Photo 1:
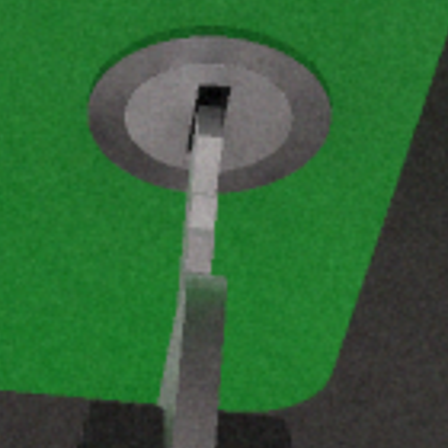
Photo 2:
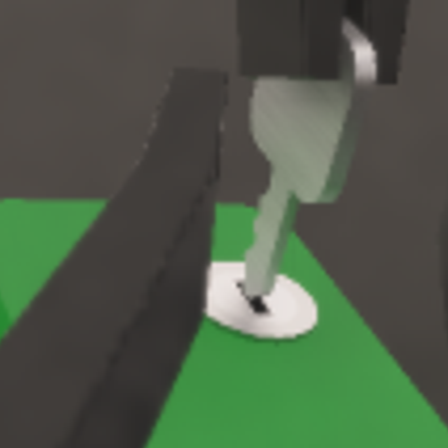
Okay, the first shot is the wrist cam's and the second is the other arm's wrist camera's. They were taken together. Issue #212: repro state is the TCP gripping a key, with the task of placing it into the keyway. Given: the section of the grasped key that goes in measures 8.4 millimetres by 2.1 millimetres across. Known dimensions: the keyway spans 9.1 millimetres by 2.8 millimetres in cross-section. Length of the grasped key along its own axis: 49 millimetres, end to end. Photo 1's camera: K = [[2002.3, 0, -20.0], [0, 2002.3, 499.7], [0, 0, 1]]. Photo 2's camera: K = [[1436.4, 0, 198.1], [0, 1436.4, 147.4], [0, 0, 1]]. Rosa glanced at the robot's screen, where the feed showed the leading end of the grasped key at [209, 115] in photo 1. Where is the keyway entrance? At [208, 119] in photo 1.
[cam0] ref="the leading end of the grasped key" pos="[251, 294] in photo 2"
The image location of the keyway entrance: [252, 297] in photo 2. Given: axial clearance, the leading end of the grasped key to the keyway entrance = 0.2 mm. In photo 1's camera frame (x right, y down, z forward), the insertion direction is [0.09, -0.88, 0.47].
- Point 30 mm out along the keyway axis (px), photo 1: [194, 416]
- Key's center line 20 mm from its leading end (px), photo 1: [192, 311]
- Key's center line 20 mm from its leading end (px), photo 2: [282, 185]
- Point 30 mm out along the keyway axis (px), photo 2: [304, 128]
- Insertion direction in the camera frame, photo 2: [-0.24, 0.88, 0.42]
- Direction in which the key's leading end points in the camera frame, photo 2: [-0.22, 0.86, 0.45]
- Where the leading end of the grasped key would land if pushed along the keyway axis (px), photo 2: [250, 295]
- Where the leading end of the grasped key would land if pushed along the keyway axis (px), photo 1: [209, 113]
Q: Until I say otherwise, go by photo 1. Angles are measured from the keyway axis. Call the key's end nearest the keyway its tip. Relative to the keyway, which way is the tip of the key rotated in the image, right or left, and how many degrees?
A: Right, 2 degrees
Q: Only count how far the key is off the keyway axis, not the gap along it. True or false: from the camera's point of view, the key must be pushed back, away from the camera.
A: True
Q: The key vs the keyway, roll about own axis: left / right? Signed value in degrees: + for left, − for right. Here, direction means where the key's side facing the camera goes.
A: 0
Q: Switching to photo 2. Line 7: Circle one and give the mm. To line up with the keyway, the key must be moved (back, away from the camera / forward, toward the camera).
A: Forward, toward the camera, 1 mm
